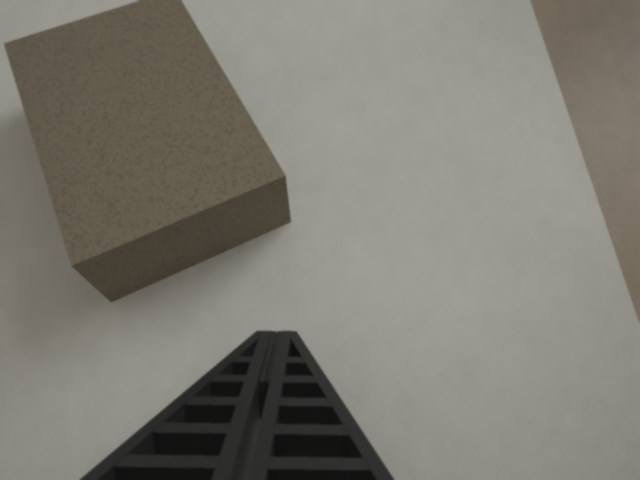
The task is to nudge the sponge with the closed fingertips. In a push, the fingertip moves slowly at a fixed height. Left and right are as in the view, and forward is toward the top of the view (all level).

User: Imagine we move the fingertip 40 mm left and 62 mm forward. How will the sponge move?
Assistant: It slides along with almost no turn.

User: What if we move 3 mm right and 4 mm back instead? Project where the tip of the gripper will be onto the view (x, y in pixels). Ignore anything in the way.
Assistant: [285, 359]

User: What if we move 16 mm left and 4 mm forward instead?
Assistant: [226, 335]
